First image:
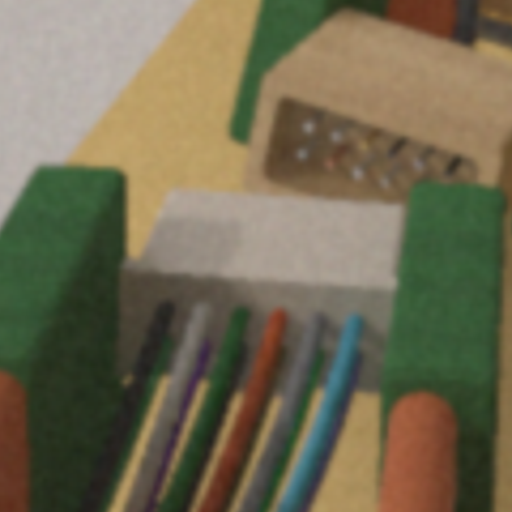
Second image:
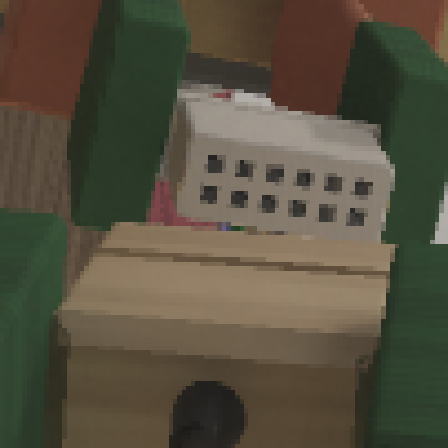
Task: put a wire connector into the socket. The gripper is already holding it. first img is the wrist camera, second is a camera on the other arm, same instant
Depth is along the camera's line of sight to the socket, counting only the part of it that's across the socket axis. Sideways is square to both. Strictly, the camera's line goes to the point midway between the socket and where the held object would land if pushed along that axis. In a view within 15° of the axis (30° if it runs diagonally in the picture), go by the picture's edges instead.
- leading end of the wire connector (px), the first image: (285, 241)
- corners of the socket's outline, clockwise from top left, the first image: (278, 93), (481, 161), (461, 248), (260, 178)
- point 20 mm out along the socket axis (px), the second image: (279, 235)
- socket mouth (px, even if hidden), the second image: (251, 306)
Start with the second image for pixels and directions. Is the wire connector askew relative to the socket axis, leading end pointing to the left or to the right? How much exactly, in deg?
13 deg right
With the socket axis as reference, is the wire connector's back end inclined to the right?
no
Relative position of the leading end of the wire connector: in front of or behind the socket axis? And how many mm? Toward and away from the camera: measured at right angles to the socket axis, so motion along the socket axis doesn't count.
2.9 mm in front
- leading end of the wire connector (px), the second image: (286, 191)
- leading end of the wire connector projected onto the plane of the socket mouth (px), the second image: (254, 272)
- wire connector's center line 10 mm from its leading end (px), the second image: (274, 163)
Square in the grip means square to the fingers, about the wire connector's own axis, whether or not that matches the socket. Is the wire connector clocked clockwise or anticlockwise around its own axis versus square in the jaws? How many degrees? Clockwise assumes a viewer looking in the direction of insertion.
2 deg clockwise
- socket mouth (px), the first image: (369, 170)
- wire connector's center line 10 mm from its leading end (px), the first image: (269, 299)
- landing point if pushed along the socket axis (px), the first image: (375, 141)
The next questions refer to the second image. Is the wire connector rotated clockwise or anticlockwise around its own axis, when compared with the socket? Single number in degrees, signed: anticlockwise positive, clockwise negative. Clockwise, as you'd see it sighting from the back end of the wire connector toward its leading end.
9
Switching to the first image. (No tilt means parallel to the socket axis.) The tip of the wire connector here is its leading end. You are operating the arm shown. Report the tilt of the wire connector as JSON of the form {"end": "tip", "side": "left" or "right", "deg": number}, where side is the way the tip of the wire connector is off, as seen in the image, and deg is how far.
{"end": "tip", "side": "left", "deg": 14}
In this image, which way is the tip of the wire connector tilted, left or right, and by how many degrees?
Left, 14 degrees
